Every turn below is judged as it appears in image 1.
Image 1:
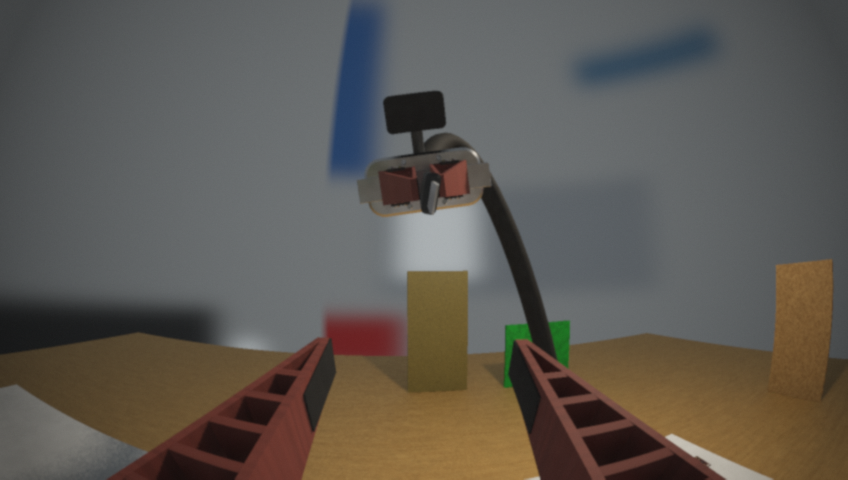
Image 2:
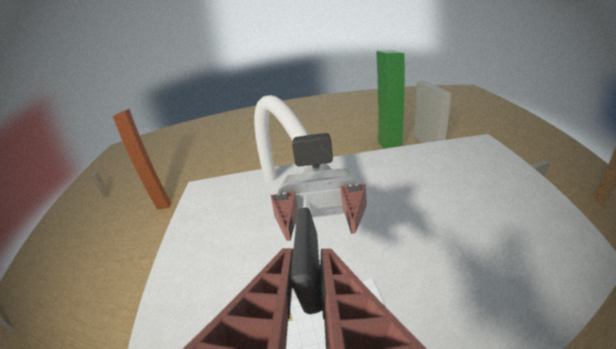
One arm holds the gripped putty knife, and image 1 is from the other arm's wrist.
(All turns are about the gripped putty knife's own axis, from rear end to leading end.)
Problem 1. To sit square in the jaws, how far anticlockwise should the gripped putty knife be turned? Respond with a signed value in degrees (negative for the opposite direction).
16.7
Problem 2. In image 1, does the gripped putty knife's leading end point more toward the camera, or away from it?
Toward
